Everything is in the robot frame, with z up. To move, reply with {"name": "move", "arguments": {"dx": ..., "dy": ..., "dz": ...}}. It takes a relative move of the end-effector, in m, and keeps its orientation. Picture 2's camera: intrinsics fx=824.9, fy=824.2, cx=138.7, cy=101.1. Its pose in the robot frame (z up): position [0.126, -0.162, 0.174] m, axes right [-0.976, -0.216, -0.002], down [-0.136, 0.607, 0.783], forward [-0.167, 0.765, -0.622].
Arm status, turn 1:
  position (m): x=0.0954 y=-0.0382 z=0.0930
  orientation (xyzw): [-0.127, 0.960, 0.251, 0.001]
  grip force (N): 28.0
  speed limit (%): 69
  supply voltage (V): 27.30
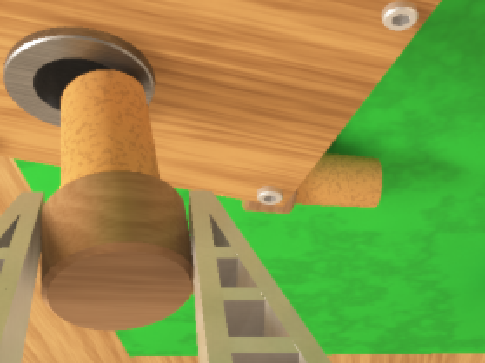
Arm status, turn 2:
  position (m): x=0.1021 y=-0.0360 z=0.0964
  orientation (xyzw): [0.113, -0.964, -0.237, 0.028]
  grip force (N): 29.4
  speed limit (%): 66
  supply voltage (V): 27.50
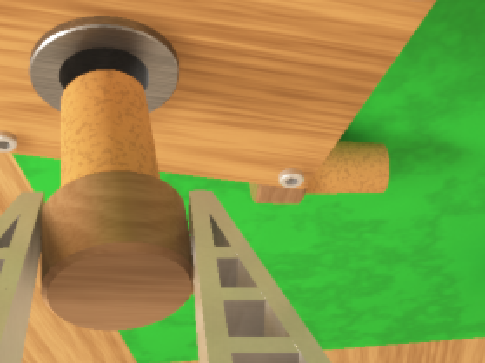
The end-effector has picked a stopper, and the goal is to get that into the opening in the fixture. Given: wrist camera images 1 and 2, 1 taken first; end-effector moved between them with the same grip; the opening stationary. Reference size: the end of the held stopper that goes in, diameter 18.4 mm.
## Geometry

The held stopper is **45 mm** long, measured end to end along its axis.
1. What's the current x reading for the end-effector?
0.1021
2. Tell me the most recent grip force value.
29.4 N
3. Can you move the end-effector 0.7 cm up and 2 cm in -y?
{"name": "move", "arguments": {"dx": 0.0000, "dy": -0.0200, "dz": 0.0070}}
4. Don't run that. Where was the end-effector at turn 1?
x=0.0954 y=-0.0382 z=0.0930
